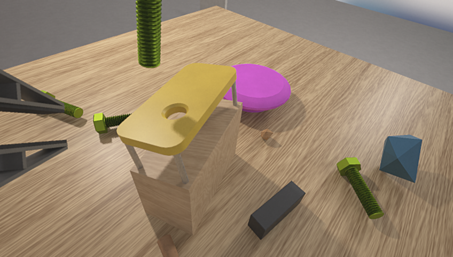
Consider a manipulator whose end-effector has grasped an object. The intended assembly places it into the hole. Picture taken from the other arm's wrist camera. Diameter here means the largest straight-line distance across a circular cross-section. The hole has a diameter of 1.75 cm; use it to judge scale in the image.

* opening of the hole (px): [175, 111]
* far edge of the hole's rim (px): [173, 105]
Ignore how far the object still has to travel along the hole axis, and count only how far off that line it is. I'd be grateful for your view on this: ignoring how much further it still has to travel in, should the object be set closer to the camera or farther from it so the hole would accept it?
closer
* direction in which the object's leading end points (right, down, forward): [-0.21, 0.71, 0.68]
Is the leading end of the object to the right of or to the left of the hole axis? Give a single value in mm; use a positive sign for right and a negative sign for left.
-8
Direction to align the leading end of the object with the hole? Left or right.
right
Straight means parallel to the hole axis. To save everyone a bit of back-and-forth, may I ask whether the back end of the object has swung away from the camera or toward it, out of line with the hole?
Toward
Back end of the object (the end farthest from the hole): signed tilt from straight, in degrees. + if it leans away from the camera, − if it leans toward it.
-9°
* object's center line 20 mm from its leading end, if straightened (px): [140, 35]
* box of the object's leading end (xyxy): [138, 57, 159, 68]
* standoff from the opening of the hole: 34 mm
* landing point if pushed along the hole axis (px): [161, 101]
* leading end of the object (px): [149, 63]
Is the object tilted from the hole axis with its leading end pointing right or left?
left
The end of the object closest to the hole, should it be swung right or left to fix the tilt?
It should be swung right.
